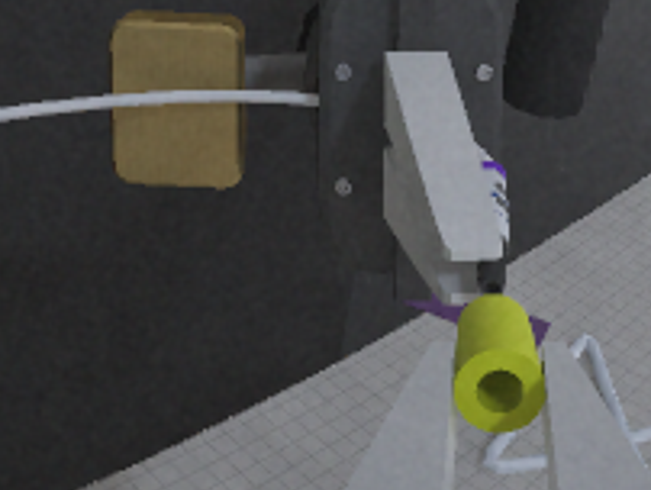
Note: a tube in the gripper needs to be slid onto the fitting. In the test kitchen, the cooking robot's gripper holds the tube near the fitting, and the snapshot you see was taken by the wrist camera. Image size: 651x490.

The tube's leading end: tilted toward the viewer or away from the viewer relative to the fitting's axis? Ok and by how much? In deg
13° away
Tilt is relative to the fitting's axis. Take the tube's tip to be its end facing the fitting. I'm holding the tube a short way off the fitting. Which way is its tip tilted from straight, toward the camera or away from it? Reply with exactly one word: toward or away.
away
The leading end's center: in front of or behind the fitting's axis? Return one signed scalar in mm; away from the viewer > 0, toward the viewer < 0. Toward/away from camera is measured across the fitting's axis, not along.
-3.9
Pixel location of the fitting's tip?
(492,288)
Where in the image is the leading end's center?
(493,328)
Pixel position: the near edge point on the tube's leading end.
(492,294)
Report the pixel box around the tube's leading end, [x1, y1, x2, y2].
[457, 294, 529, 361]
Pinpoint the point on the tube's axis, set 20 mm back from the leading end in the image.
(496,359)
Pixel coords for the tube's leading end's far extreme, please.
(494,361)
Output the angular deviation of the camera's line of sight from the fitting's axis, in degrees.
24
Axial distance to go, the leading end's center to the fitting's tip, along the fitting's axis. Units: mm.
24.1 mm
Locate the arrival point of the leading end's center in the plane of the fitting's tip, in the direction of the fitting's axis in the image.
(492,269)
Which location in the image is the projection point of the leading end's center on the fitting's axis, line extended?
(493,349)
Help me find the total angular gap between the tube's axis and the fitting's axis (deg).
13
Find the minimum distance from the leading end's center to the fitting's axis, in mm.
3.9
